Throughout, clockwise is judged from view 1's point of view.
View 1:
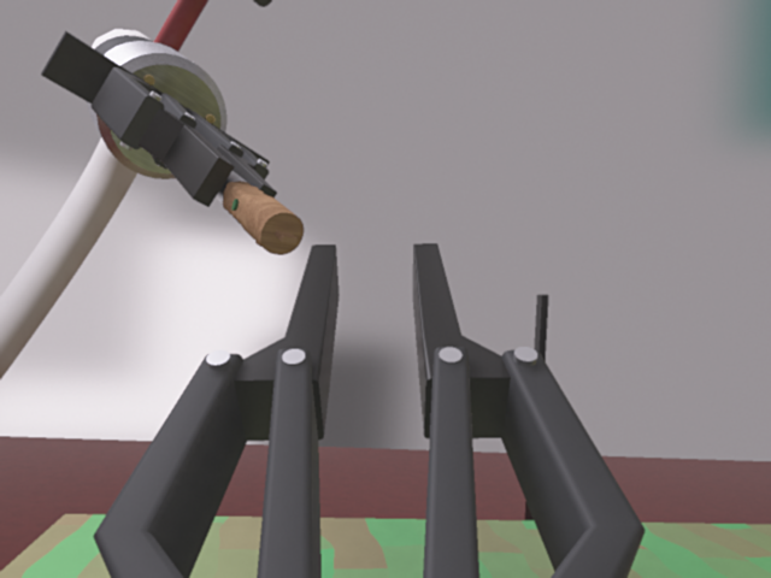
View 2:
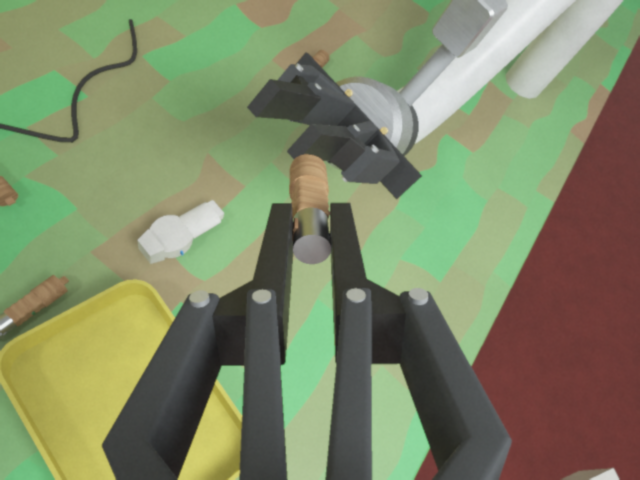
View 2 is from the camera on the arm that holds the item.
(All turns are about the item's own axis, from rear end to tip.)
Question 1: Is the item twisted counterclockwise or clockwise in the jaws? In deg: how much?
16.9° counterclockwise
